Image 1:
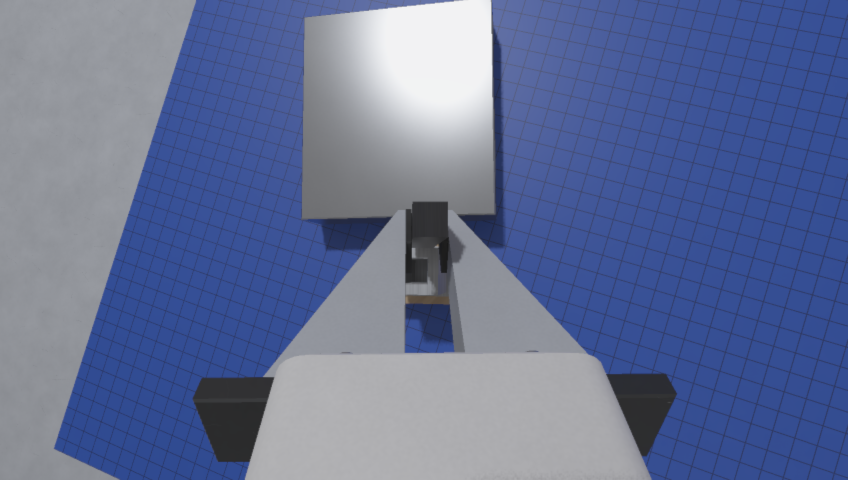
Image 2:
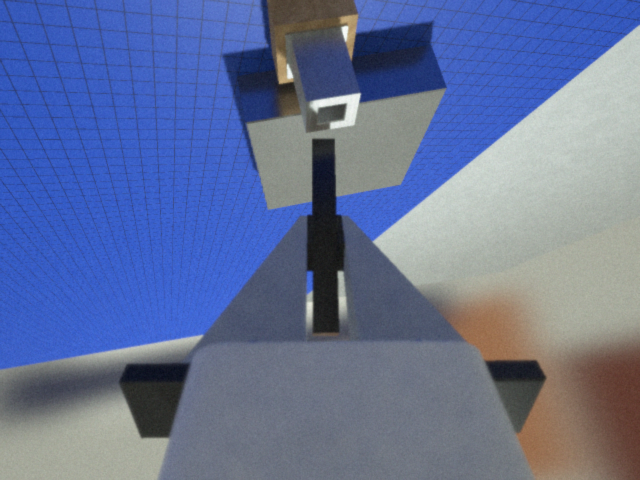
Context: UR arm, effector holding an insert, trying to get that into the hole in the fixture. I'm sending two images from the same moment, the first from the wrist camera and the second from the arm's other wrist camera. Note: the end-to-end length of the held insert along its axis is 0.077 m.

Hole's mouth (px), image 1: (414, 270)
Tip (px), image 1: (422, 237)
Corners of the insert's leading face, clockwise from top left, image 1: (411, 226), (433, 226), (433, 248), (411, 248)
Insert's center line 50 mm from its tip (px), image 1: (426, 227)
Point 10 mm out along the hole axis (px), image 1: (410, 270)
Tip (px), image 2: (323, 144)
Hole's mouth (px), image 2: (331, 114)
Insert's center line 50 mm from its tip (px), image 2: (324, 261)
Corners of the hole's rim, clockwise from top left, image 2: (318, 108), (346, 103), (343, 120), (317, 124)
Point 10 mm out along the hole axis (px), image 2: (337, 136)
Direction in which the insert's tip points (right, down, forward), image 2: [-0.01, -0.95, 0.32]
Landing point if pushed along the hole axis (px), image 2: (320, 136)
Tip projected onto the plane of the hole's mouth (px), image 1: (423, 237)
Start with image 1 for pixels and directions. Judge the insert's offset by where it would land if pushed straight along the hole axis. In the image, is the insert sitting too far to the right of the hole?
Yes
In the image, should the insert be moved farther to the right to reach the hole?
No
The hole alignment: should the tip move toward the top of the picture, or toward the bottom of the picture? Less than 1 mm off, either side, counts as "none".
Down
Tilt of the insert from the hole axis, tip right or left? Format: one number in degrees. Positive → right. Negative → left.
-11.6
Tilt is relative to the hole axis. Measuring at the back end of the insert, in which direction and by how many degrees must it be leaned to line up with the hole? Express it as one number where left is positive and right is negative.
+11.6°
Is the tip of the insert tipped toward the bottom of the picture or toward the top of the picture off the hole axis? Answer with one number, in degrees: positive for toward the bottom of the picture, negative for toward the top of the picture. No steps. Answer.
-0.8
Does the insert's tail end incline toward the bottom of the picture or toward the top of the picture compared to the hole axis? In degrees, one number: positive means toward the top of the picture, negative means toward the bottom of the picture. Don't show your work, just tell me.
-0.8
